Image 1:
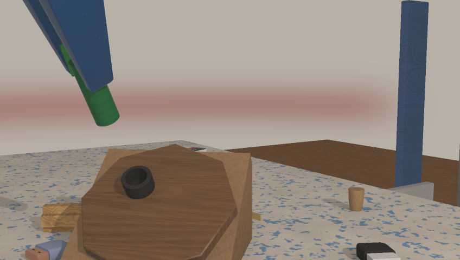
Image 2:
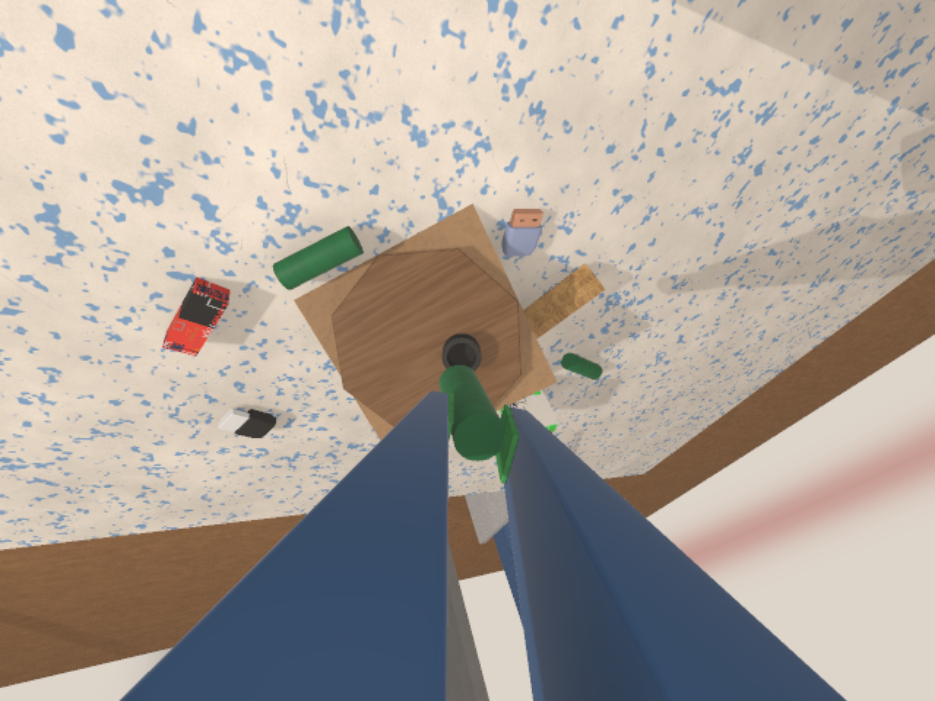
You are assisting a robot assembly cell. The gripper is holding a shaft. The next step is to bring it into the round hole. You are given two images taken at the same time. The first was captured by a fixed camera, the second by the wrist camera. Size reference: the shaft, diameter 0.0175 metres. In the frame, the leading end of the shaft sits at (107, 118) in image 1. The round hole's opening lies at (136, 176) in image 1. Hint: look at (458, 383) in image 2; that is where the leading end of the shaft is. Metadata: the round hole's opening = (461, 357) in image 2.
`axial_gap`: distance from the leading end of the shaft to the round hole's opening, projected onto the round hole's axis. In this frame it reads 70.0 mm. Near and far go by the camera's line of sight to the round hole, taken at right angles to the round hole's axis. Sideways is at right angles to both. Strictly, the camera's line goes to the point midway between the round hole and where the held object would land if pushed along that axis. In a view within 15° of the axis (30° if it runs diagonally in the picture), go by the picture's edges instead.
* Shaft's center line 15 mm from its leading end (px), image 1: (100, 101)
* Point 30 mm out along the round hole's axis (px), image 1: (126, 151)
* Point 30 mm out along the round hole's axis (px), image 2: (462, 371)
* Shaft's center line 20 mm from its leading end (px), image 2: (465, 401)
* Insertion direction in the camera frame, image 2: [-0.01, -0.25, 0.97]
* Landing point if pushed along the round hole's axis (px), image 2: (458, 346)
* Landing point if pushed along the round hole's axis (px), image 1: (132, 183)
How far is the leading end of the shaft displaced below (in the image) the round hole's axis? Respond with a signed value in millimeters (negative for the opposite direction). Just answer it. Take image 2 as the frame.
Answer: -6.6
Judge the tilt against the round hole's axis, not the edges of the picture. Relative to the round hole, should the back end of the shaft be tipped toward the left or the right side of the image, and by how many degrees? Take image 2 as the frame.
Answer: Toward the left side, 8.1 degrees
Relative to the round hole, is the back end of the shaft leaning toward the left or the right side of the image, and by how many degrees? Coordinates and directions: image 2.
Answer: Toward the right side, 8.1 degrees
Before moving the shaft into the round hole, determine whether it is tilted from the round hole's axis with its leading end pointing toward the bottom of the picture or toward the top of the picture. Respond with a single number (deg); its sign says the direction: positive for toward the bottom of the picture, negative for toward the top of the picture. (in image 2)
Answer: -2.5
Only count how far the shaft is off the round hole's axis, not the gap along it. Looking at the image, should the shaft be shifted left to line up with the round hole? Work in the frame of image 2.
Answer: No
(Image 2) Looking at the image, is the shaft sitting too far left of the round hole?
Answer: Yes
